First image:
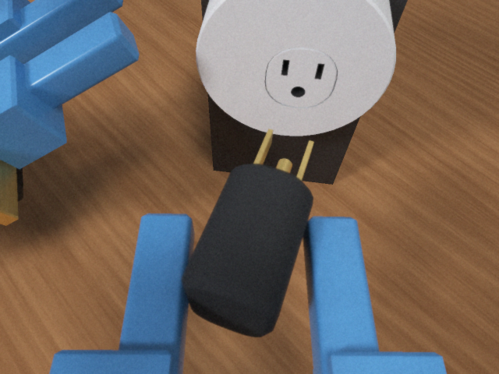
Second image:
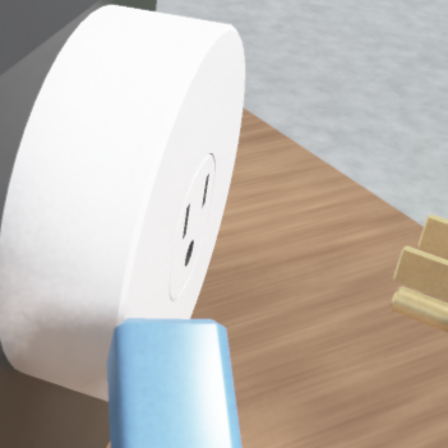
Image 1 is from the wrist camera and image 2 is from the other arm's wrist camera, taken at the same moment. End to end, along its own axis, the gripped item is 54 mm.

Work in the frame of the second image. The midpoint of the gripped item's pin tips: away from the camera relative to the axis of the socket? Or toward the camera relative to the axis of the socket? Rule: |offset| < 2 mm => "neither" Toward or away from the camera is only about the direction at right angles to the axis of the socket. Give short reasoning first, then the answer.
The second image: tip at (403, 270), socket at (192, 228)
The first image: tip at (288, 151), socket at (300, 80)
Let g be the gap along the axis, d the offset away from the second image's camera, and s the offset downward in the second image
s ≈ -2.0 mm
In the second image it looks 36.7 mm out along the axis: 0.98 g + 0.18 d = 36.7
In the first image it looks -2.4 mm across the axis (right is positive): 0.79 d - 0.61 s = -2.4
Solving: g = 38.3 mm, d = -4.6 mm
Final answer: Toward
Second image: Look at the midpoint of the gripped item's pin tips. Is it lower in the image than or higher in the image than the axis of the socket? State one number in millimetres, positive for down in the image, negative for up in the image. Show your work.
Tip at (403, 270), socket at (192, 228)
Gap along the axis ≈ 38.2 mm
Pushed straight in, it lands at (191, 217)
Its miss has a component of 10.4 px up in the image
Scale that way ≈ 5.24 px/mm
Offset = 10.4 / 5.24 = 2.0 mm
Final answer: -2.0
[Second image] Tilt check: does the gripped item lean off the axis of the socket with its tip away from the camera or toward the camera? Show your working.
If it were straight, the gripped item would be seen about 92° from end-on
It's seen about 82° from end-on
Its rear end leans 92 - 82 = 10° toward the camera, so its tip points away from the camera
Final answer: Away
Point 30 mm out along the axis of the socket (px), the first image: (296, 140)
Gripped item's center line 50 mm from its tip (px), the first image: (232, 298)
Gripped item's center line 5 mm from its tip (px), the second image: (432, 281)
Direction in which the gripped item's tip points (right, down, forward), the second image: [-0.79, -0.36, 0.50]
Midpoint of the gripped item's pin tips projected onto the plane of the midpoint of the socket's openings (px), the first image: (294, 71)
